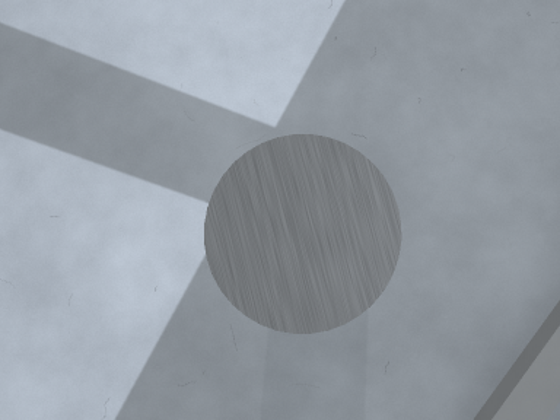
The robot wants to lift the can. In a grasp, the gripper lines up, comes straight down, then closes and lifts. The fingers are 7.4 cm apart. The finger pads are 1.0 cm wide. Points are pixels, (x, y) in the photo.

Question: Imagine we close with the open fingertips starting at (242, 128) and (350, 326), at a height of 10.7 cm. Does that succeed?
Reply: Yes.
